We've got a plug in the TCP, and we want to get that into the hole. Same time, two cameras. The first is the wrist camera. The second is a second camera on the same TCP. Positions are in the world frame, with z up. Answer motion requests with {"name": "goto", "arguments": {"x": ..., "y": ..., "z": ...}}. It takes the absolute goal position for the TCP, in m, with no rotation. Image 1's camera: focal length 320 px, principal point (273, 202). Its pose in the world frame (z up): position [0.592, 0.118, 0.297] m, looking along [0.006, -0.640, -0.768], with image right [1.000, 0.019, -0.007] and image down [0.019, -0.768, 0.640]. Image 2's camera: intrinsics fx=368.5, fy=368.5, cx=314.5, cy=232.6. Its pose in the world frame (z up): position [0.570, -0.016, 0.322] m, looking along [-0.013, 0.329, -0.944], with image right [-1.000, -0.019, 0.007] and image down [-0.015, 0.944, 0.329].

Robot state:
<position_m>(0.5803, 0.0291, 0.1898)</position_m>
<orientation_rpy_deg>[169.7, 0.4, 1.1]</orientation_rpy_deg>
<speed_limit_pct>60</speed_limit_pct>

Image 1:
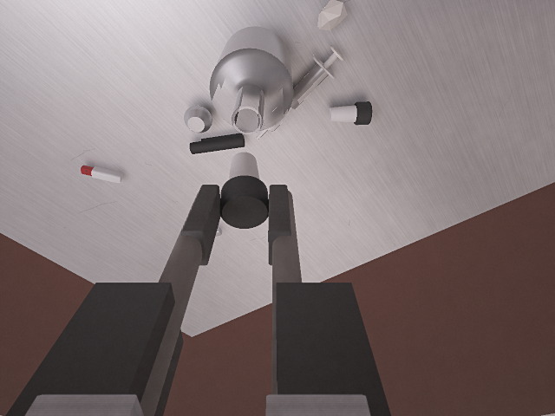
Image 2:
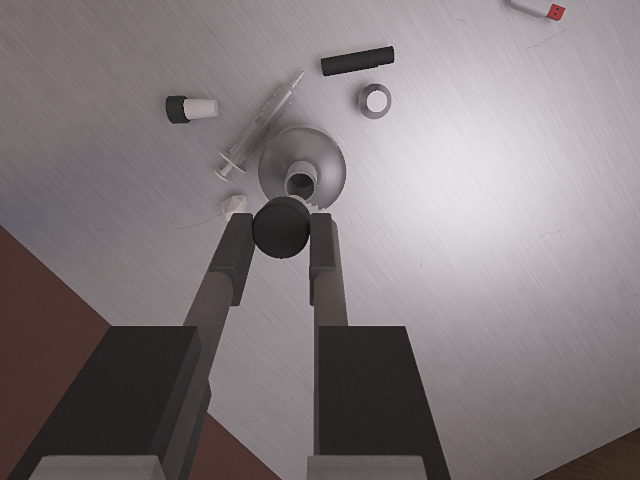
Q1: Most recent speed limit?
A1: 60%

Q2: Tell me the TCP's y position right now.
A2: 0.0291 m

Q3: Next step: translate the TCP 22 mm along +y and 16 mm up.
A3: {"name": "goto", "arguments": {"x": 0.5803, "y": 0.0511, "z": 0.2058}}
